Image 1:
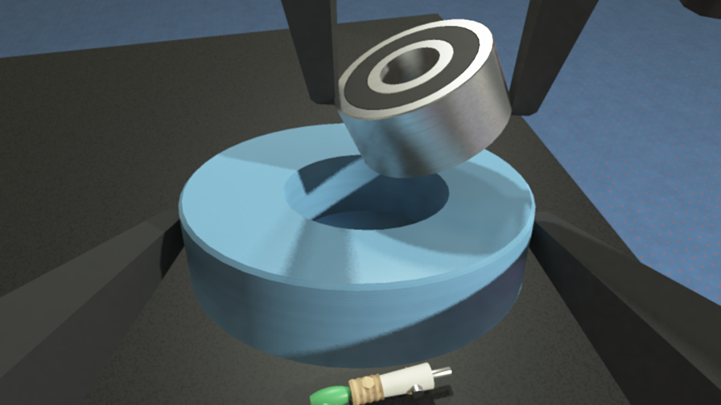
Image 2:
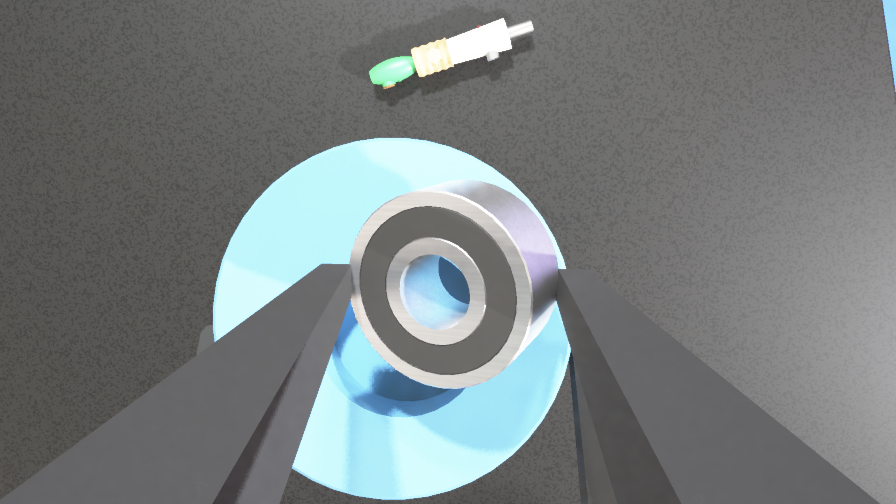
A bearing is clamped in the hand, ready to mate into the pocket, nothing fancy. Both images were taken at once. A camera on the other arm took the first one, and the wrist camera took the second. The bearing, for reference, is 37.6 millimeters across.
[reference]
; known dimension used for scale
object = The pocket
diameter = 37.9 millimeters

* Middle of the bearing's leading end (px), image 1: [432, 124]
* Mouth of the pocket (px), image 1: [366, 187]
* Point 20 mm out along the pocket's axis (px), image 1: [367, 103]
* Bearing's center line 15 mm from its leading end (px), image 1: [411, 71]
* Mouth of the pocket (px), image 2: [401, 331]
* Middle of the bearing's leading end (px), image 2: [469, 271]
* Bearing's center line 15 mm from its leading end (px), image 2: [438, 290]
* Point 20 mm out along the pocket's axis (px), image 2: [390, 343]
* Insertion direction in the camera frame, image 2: [0.03, 0.01, 1.00]
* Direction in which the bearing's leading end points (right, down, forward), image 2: [0.42, -0.21, 0.88]
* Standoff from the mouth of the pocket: 10.7 mm
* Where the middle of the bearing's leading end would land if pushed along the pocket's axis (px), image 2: [469, 270]
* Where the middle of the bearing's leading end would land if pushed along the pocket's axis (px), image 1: [429, 164]

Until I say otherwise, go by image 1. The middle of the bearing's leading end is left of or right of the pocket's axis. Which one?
Right

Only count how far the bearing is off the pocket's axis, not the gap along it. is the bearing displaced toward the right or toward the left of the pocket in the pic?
toward the right

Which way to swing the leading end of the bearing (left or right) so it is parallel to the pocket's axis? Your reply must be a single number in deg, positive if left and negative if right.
23

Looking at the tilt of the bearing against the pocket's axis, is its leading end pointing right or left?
Right

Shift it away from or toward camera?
Toward

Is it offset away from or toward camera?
Away

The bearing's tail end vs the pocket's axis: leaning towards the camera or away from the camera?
Towards

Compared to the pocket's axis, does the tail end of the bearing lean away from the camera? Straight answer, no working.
No

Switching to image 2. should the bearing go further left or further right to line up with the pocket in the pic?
further left

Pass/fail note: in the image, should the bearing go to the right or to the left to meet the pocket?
To the left
